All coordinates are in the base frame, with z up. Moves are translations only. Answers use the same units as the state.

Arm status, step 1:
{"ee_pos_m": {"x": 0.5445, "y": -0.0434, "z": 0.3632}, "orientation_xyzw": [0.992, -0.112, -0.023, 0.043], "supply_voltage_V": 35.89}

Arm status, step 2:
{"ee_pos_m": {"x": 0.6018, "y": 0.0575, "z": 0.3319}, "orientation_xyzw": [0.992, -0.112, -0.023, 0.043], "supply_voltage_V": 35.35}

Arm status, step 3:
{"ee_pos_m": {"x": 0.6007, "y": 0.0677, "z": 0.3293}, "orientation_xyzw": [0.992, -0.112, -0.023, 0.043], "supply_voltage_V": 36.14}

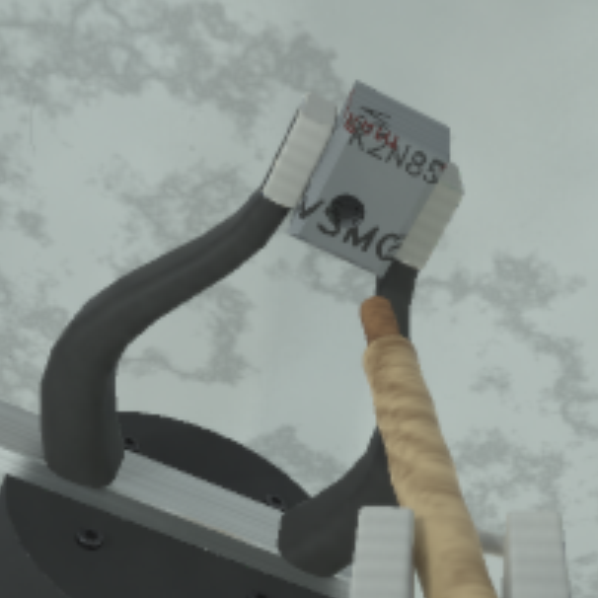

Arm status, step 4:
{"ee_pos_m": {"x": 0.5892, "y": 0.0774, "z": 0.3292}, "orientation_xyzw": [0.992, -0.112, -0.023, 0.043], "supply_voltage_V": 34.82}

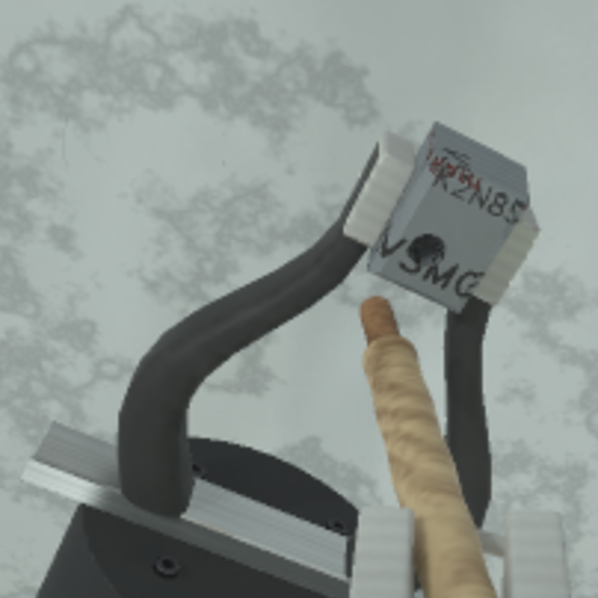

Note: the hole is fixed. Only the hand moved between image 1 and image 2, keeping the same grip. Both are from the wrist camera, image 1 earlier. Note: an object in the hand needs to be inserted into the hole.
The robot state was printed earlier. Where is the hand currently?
{"x": 0.5892, "y": 0.0774, "z": 0.3292}
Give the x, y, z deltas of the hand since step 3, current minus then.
{"x": -0.0115, "y": 0.0097, "z": -0.0001}
